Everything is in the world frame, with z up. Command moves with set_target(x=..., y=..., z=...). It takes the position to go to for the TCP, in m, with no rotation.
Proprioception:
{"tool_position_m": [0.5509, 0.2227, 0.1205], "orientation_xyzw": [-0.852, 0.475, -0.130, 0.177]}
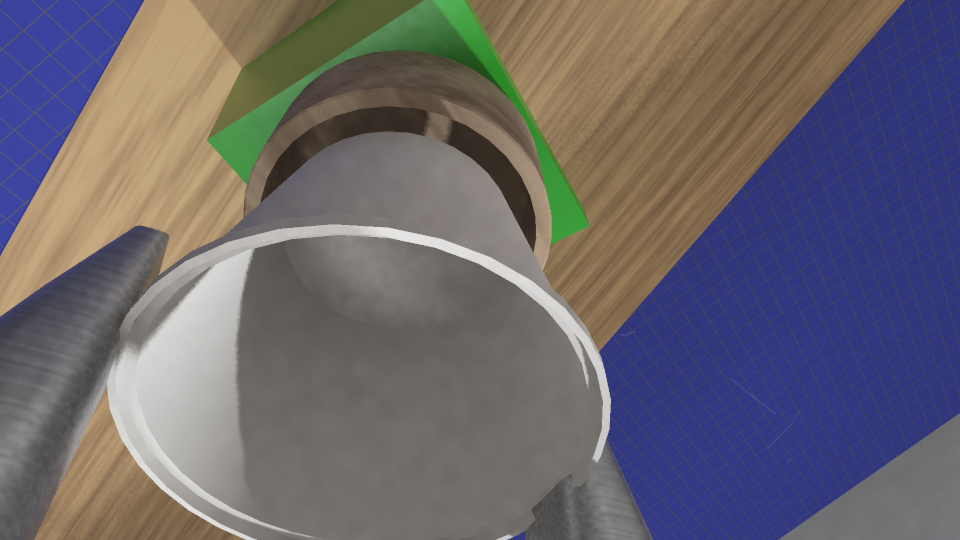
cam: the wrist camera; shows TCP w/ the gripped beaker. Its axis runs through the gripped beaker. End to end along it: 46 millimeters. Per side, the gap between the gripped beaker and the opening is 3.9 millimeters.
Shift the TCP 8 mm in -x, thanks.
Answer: set_target(x=0.5429, y=0.2227, z=0.1205)
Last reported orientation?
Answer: [-0.852, 0.475, -0.130, 0.177]
